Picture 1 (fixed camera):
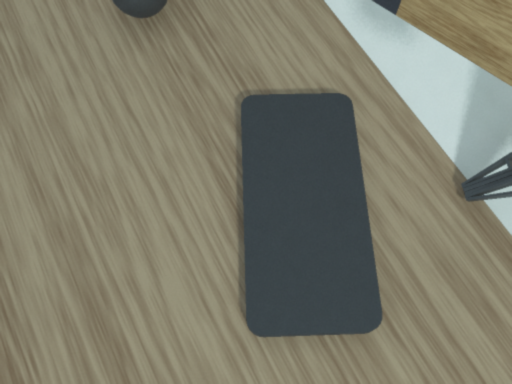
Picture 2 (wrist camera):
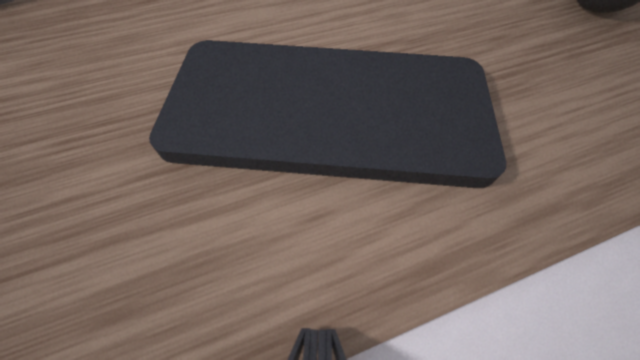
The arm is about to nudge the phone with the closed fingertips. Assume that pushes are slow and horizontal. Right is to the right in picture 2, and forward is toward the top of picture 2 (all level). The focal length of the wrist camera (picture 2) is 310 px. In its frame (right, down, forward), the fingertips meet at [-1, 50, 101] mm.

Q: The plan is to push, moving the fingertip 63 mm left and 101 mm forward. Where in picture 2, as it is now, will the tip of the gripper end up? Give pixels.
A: [190, 102]

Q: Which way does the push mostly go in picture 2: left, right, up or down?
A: up

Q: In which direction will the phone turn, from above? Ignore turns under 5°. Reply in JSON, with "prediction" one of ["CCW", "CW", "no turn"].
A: {"prediction": "CW"}
